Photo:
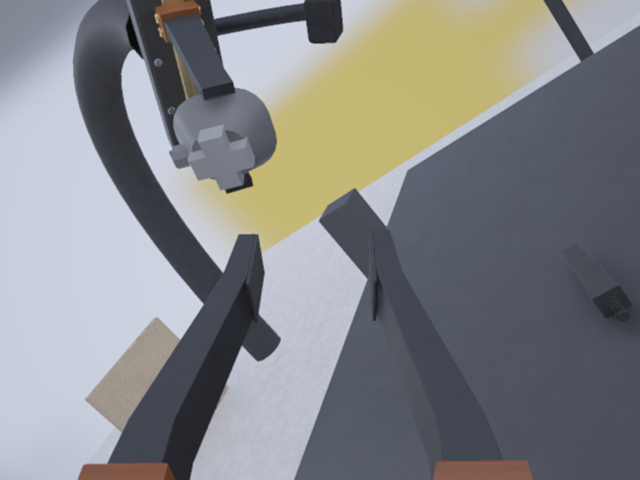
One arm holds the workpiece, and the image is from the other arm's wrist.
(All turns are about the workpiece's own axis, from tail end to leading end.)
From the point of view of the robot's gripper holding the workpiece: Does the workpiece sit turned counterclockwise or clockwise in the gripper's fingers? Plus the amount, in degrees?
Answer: 10° clockwise
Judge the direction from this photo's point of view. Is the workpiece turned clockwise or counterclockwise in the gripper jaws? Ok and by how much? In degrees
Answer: 10° counterclockwise
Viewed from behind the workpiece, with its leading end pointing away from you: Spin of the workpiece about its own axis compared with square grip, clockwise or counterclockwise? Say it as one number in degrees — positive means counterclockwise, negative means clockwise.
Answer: -10
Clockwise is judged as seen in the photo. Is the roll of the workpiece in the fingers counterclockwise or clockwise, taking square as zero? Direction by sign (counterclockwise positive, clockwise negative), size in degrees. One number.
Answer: 10
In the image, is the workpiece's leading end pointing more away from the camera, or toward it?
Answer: Toward
